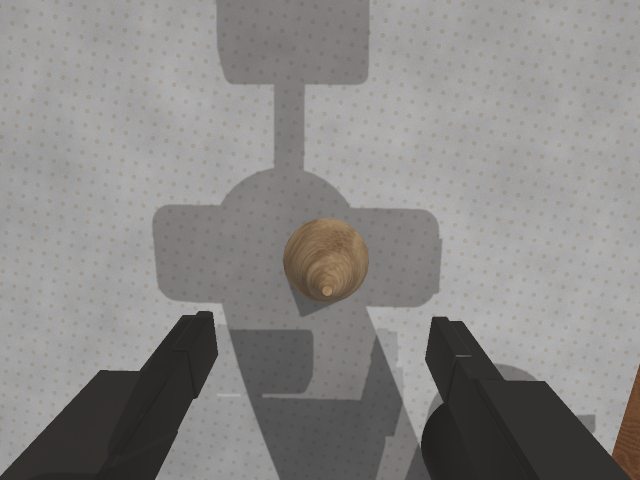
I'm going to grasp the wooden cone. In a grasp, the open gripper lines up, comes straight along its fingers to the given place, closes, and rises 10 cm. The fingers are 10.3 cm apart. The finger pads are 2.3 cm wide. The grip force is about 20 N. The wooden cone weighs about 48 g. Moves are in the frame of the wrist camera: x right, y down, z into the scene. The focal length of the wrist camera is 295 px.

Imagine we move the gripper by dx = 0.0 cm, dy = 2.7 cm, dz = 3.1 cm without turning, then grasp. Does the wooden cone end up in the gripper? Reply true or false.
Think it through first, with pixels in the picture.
Open fingertips: (234, 363) and (408, 367)
Their height above the table: 3.6 cm
Way in: clear.
Between the pads: nothing. They close 3.3 cm to the side of it.
Answer: false

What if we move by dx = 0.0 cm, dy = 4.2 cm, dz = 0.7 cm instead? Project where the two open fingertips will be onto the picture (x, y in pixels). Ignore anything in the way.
(220, 411) and (423, 416)

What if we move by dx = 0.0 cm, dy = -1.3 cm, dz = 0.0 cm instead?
(216, 307) and (427, 312)
